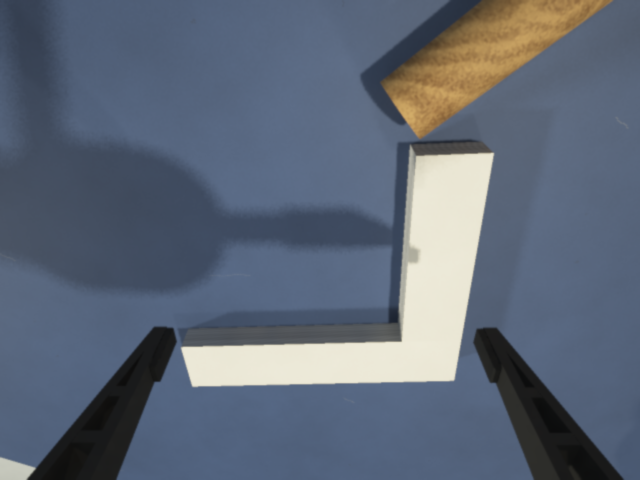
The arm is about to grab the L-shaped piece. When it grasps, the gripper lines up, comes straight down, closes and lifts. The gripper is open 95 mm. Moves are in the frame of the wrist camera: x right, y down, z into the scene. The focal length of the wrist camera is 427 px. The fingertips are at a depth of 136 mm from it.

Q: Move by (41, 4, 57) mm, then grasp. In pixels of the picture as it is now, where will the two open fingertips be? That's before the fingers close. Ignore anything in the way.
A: (308, 315) and (519, 316)

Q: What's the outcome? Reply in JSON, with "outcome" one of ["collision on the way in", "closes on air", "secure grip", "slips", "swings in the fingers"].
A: {"outcome": "secure grip"}

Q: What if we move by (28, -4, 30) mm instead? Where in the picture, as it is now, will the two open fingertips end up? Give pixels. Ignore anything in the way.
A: (272, 305) and (517, 306)

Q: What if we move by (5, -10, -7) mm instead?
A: (186, 307) and (500, 307)

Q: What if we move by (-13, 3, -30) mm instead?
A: (84, 370) and (466, 371)

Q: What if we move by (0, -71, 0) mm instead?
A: (175, 112) and (474, 111)

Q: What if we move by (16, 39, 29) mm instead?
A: (242, 419) and (489, 420)

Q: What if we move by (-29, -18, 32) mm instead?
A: (130, 269) and (371, 269)
